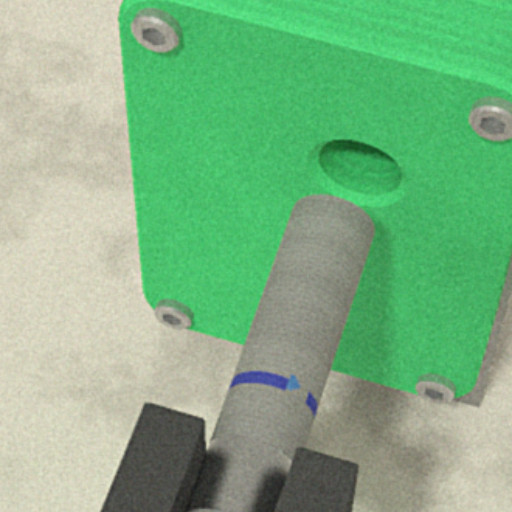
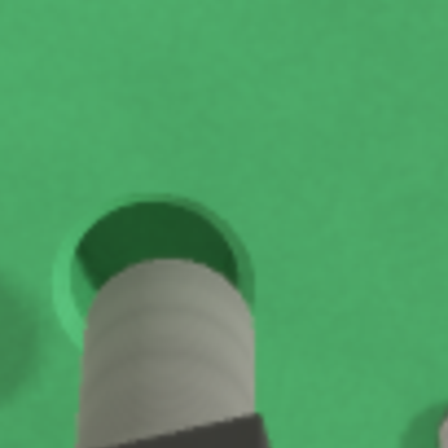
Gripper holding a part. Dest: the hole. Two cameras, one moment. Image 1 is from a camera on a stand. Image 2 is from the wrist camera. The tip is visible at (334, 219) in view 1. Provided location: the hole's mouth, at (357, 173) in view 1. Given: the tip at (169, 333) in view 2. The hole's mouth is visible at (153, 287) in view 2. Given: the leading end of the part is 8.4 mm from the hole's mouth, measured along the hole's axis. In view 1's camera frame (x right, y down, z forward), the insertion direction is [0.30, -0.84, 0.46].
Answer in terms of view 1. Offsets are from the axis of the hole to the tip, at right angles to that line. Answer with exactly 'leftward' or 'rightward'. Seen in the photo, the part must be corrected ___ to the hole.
rightward
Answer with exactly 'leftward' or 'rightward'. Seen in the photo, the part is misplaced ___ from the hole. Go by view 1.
leftward
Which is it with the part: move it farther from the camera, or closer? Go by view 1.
Move it farther from the camera, 1.3 mm.
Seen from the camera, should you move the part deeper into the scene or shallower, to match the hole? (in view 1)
Deeper
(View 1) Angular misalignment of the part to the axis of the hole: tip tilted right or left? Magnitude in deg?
left, 1°
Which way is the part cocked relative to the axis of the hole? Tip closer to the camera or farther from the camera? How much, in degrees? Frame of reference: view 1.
0°
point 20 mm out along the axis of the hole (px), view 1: (311, 302)
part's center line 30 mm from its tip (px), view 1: (264, 426)
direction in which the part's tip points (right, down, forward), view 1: [0.28, -0.84, 0.47]
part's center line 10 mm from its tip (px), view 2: (167, 412)
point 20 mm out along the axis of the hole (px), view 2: (144, 436)
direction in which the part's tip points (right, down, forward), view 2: [-0.02, -0.61, 0.80]
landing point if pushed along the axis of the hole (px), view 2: (172, 274)
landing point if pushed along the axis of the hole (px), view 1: (353, 166)
